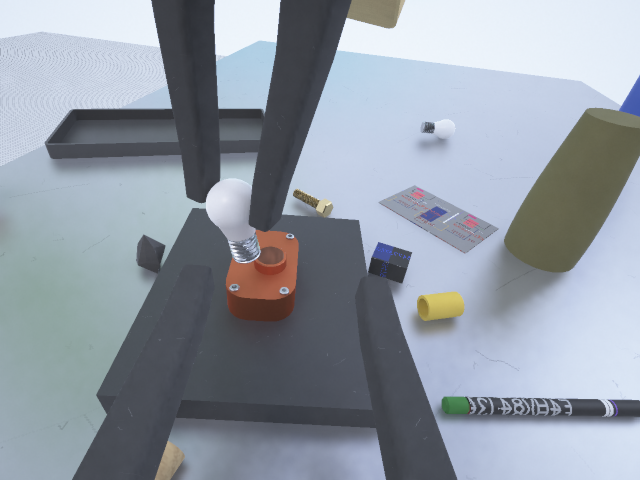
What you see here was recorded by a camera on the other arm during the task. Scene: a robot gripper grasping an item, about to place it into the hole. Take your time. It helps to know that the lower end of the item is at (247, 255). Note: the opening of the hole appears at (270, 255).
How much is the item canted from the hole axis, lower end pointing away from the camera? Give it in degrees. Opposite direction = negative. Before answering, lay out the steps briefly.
If it were straight, the item would be seen about 49° from end-on
It's seen about 53° from end-on
Its rear end leans 53 - 49 = 4° away from the camera, so its lower end points towards the camera
Answer: -4
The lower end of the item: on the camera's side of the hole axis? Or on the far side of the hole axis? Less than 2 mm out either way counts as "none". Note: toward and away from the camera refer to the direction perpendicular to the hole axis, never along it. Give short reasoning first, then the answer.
Lower end at (247, 255), hole at (270, 255)
Gap along the axis ≈ 7.7 mm
Pushed straight in, it lands at (247, 266)
Its miss has a component of 10.9 px towards the camera
Scale that way ≈ 1.28 px/mm
Offset = 10.9 / 1.28 = 8.5 mm
Answer: Camera's side
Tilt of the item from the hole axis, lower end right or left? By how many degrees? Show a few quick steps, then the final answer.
Lower end at (247, 255)
30 mm back along its center line: (232, 203)
If it were straight, that would be at (244, 203)
The difference has a component of 12.5 px left
At about 2.3 px/mm, that's 12.5 / 2.3 = 5.4 mm
Its rear end leans asin(5.4 / 30) = 10° that way, so its lower end points right
Answer: Right, 10°
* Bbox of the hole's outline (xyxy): [256, 246, 284, 264]
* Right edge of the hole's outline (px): (284, 255)
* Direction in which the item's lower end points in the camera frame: [0.11, 0.80, 0.59]
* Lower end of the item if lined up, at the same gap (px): (270, 244)
